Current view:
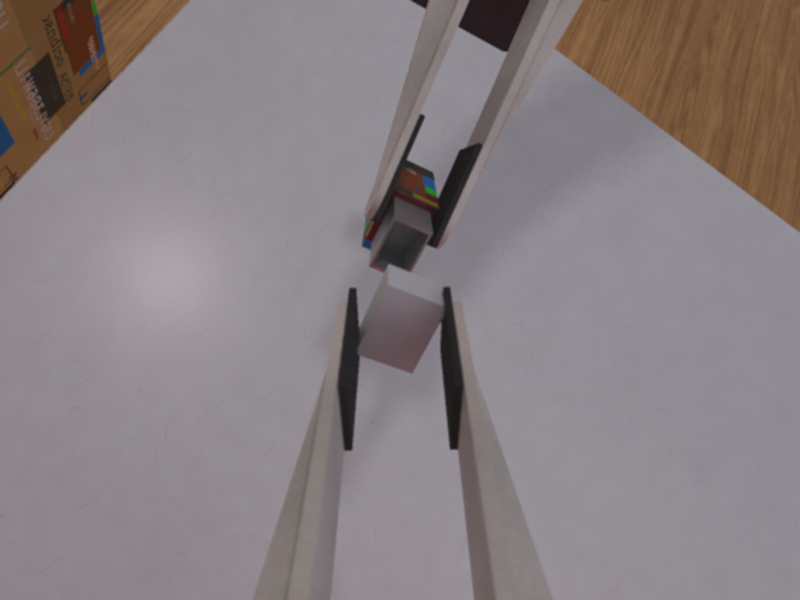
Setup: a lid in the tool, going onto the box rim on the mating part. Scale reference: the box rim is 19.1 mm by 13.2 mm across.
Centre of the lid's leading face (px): (400, 307)
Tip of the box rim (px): (400, 250)
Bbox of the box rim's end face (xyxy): [368, 215, 432, 282]
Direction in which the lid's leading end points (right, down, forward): [0.00, -0.49, 0.87]
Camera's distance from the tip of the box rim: 17.2 cm
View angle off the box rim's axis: 24°
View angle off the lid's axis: 30°
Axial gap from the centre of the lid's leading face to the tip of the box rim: 26.4 mm
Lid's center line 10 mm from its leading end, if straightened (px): (400, 326)
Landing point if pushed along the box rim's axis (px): (400, 266)

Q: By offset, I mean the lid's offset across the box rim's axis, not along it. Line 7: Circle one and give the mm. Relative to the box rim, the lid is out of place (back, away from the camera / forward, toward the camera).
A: Back, away from the camera, 5.7 mm

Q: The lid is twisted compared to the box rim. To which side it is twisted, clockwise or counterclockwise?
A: Counterclockwise

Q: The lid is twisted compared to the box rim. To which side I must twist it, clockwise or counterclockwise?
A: Clockwise

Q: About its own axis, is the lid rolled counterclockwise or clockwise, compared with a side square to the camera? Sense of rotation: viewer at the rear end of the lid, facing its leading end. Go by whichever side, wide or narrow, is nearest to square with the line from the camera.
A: Clockwise

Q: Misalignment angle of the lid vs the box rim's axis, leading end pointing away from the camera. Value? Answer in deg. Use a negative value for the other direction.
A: 0

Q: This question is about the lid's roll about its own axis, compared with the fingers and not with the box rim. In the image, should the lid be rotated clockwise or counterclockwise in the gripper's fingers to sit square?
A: counterclockwise

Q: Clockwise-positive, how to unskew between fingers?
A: -24°
